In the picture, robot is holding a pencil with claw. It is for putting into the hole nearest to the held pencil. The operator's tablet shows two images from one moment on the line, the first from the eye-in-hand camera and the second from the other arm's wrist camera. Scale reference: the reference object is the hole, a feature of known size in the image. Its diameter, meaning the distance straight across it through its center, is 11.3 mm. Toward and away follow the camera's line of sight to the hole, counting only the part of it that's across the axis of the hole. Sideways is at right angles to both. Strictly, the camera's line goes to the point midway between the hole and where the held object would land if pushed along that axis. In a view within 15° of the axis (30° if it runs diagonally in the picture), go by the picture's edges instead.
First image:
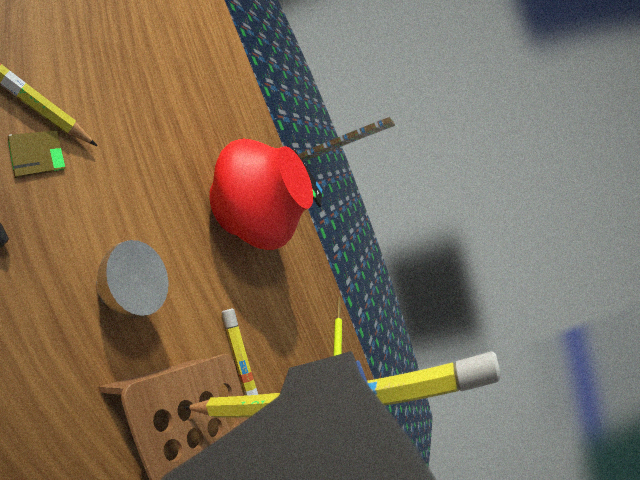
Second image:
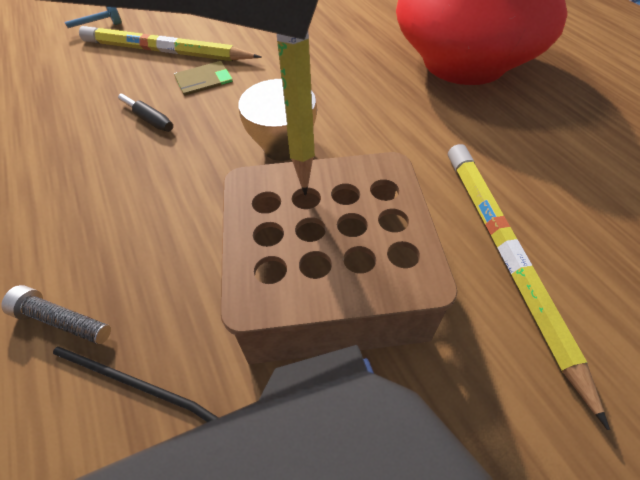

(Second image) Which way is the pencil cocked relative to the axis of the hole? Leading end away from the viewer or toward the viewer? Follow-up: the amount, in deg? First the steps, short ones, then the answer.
Leading end at (305, 194)
50 mm back along its center line: (295, 73)
If it were straight, that would be at (296, 76)
The difference has a component of 3.1 px away from the viewer
At about 1.96 px/mm, that's 3.1 / 1.96 = 1.6 mm
Its rear end leans asin(1.6 / 50) = 2° that way, so its leading end points toward the viewer
Answer: 2° toward
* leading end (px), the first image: (185, 407)
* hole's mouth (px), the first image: (186, 410)
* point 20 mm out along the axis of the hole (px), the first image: (214, 412)
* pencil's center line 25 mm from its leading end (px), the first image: (220, 407)
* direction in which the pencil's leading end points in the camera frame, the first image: [-0.87, 0.31, 0.39]
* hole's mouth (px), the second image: (306, 198)
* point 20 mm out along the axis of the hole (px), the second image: (303, 159)
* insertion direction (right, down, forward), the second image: [0.02, 0.59, 0.81]
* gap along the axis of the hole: 0.2 mm
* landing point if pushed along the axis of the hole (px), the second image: (305, 194)
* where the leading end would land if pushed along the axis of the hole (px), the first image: (185, 407)
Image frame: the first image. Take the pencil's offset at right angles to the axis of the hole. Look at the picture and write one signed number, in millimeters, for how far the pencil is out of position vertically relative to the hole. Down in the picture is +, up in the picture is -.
-1.6 mm
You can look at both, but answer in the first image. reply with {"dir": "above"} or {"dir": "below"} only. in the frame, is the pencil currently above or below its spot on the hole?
{"dir": "above"}
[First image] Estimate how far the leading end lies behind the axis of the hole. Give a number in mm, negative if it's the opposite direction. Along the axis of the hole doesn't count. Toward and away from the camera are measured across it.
-0.8
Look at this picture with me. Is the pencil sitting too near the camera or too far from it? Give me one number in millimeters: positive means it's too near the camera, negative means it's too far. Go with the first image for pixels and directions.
+0.8 mm
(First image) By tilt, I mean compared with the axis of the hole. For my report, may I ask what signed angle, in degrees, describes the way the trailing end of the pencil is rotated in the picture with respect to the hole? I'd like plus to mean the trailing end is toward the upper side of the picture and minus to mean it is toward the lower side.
+2°
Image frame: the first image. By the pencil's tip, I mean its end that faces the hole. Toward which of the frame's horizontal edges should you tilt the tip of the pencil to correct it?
Toward the top edge
